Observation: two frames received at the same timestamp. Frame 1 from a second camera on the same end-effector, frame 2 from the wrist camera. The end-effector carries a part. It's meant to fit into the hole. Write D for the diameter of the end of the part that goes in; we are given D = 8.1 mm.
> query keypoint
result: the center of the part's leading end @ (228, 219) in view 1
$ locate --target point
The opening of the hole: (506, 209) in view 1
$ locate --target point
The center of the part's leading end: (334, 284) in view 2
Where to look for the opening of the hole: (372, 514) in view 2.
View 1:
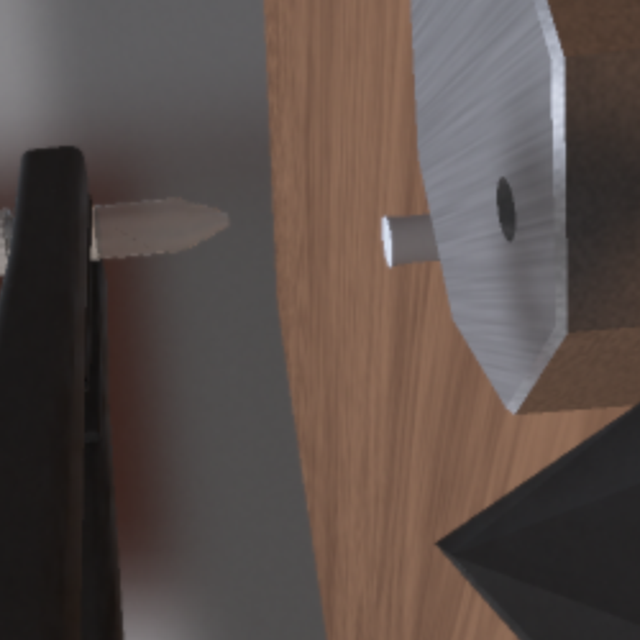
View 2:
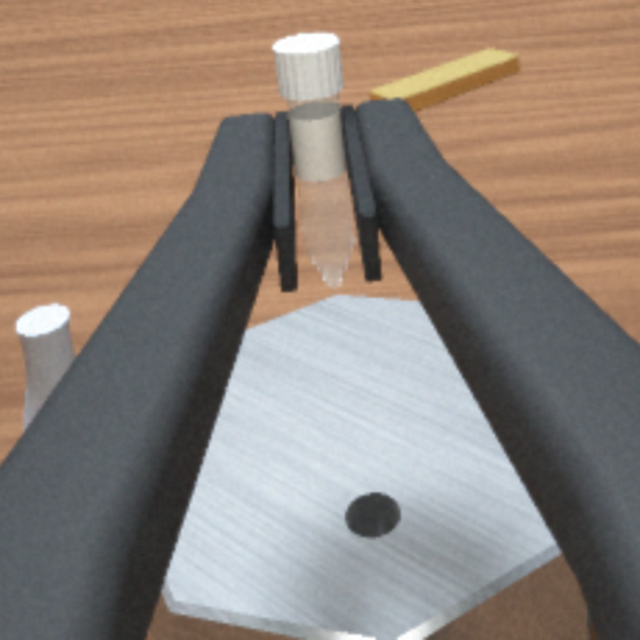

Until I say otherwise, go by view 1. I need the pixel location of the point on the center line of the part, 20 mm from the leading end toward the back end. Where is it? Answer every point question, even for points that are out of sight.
(97, 232)
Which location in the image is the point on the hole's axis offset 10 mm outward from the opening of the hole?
(434, 216)
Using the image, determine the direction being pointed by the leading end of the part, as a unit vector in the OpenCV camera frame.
[0.99, -0.10, -0.11]
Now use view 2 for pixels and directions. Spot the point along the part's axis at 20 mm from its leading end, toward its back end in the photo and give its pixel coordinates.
(320, 169)
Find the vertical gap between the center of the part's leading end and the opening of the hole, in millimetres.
38.9
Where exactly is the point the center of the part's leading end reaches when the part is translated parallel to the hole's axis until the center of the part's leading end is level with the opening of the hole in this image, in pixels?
(356, 488)
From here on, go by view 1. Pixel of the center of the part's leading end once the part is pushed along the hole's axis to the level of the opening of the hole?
(493, 193)
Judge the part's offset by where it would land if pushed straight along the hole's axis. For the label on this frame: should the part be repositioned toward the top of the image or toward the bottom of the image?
Bottom
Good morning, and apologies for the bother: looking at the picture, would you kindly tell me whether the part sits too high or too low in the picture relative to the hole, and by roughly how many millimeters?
Too high, by 2.5 mm
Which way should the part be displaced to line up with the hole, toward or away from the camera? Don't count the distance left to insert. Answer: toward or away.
toward
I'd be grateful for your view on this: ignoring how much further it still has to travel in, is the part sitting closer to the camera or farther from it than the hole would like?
farther
